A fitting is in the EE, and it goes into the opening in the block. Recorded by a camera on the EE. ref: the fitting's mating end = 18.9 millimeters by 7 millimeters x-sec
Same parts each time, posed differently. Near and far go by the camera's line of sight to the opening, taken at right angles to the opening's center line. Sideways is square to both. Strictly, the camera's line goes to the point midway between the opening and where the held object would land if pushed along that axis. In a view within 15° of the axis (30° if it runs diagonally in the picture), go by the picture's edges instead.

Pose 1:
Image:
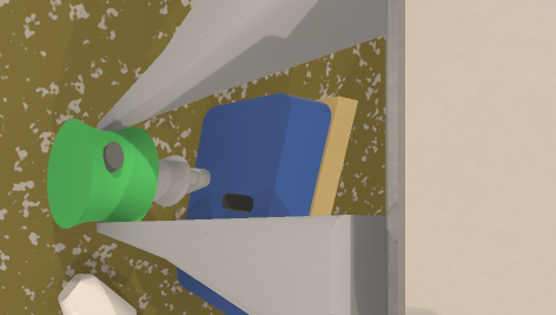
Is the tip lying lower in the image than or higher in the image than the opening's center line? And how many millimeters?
5.9 mm higher
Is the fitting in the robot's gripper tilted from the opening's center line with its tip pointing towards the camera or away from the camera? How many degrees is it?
8° away
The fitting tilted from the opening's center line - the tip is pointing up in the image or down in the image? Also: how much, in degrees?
3° up
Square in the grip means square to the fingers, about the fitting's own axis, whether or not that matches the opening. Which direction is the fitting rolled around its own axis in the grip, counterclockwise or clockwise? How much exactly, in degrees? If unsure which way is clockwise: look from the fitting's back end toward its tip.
11° counterclockwise
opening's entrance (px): (236, 202)

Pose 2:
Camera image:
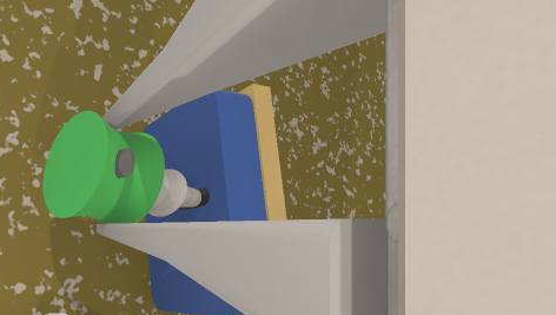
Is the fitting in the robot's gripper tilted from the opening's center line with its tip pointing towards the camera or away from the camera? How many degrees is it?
8° away
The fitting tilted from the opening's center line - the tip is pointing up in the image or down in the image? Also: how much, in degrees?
11° down
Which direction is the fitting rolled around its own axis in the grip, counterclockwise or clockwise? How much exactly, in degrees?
1° clockwise
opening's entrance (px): (192, 199)

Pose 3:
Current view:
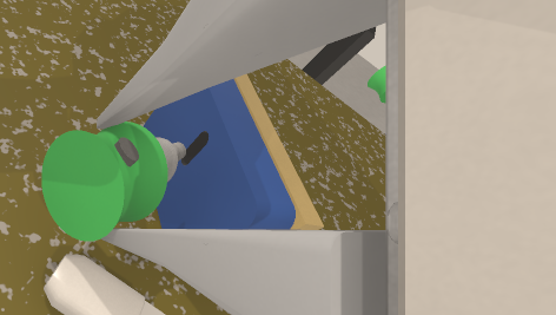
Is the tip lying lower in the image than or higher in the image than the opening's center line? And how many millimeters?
6.2 mm lower
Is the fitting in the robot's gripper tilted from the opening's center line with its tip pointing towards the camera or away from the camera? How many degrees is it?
27° away
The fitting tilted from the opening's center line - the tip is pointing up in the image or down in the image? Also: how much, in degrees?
15° up
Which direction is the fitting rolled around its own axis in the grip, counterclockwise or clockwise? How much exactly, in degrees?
27° counterclockwise
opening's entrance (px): (194, 148)

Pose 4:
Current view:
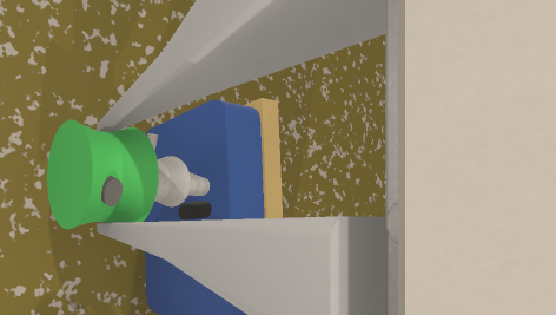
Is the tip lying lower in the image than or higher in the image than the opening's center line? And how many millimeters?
11.2 mm higher
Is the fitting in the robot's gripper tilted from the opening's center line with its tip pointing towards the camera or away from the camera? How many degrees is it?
2° towards
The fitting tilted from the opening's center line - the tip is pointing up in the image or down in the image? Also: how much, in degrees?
0°
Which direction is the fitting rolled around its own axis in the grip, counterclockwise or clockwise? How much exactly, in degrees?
21° clockwise
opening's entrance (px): (194, 210)

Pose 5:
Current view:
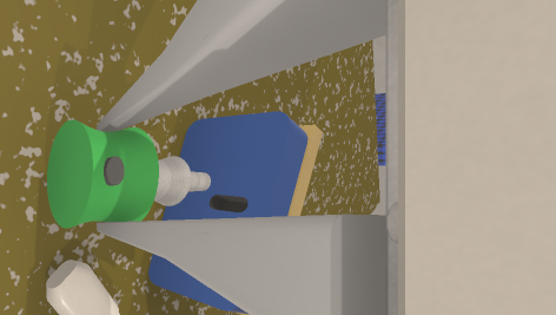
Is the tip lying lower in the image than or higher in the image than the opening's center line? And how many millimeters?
1.4 mm higher
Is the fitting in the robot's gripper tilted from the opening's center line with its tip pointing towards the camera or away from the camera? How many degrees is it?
7° towards
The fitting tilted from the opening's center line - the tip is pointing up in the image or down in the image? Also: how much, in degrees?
17° up
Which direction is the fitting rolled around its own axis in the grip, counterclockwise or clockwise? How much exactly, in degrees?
3° clockwise
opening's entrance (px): (227, 203)

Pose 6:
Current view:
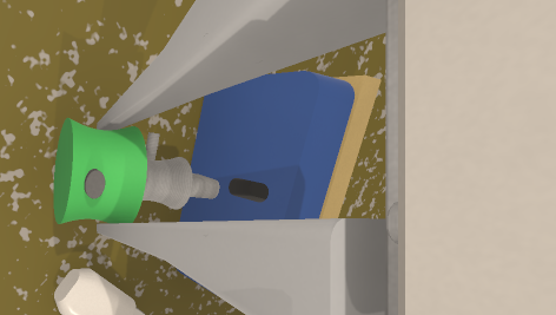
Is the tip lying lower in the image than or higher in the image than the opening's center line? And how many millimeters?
0.5 mm higher
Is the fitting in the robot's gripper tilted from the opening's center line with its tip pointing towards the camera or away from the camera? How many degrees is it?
13° towards
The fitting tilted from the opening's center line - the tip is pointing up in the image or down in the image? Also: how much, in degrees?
2° down
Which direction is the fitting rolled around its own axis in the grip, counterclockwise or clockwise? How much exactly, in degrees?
17° clockwise
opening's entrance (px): (247, 189)

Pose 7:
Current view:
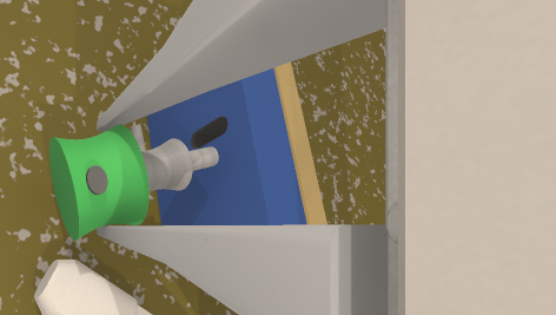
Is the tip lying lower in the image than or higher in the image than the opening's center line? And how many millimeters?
9.3 mm lower
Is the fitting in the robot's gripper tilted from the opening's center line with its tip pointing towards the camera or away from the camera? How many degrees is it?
10° towards
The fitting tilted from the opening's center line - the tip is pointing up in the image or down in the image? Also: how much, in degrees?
17° up
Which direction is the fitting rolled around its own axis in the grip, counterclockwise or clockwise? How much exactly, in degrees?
2° clockwise
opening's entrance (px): (208, 133)

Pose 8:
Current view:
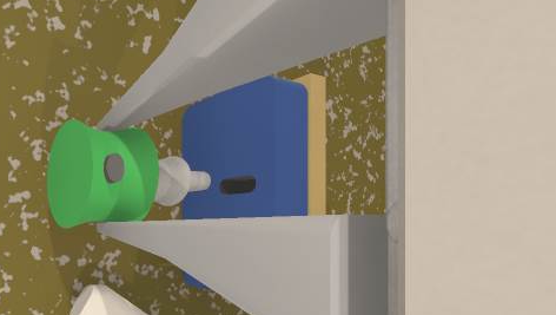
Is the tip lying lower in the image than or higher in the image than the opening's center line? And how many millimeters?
0.0 mm
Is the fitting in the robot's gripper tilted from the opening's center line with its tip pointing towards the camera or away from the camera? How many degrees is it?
0°
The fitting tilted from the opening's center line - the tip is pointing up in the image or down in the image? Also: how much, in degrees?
0°
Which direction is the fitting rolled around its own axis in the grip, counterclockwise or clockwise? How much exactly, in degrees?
0°
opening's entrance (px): (236, 185)
